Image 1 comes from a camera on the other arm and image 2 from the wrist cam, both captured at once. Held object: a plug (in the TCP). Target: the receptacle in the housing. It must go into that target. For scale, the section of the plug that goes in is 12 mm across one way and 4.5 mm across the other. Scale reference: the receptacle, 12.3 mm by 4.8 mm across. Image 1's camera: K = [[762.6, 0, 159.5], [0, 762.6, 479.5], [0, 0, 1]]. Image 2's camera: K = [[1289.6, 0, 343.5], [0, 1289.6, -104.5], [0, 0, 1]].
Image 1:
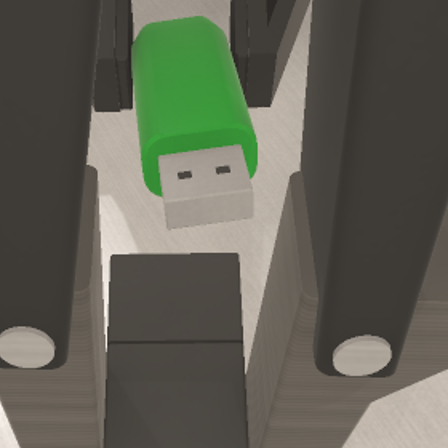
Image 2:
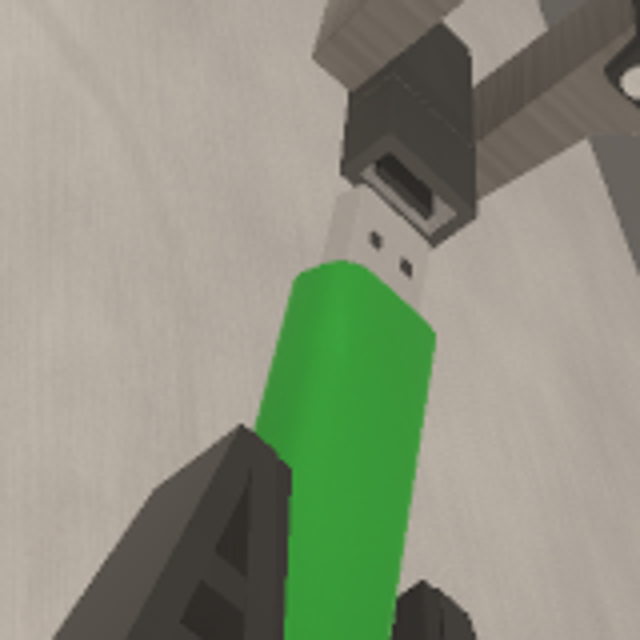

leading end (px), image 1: (209, 210)
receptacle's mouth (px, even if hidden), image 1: (174, 276)
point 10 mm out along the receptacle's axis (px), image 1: (174, 217)
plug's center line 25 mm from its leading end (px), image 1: (191, 120)
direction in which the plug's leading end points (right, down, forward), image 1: [0.07, 0.78, -0.62]
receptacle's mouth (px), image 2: (409, 193)
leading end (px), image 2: (384, 219)
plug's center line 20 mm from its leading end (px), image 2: (351, 374)
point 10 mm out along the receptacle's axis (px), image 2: (407, 246)
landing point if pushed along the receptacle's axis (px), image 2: (387, 165)
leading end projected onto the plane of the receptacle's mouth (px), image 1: (211, 271)

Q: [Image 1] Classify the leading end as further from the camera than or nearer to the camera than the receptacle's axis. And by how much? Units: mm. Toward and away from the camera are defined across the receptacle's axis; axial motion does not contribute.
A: 0.7 mm nearer

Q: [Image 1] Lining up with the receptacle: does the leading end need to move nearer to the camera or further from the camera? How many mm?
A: 0.7 mm further

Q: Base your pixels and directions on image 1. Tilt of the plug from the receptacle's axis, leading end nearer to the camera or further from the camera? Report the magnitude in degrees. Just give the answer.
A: 14.3° nearer

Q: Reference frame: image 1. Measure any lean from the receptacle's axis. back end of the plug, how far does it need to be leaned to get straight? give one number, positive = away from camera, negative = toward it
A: -14.3°

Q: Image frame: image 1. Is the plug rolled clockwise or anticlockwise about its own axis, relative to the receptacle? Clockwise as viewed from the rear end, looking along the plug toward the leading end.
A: clockwise

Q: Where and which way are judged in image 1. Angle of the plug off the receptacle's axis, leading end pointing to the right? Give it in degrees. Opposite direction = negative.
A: 4.9

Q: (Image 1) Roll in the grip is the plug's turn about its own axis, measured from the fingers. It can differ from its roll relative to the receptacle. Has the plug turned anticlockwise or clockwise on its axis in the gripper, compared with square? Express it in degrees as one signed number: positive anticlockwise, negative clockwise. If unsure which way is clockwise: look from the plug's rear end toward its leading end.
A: -4.0

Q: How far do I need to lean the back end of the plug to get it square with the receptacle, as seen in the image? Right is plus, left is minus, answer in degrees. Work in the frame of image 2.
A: 6.9°

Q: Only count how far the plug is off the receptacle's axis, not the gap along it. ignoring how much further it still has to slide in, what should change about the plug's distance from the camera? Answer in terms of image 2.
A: make it farther

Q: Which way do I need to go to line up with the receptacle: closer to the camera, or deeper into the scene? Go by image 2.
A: Deeper into the scene.
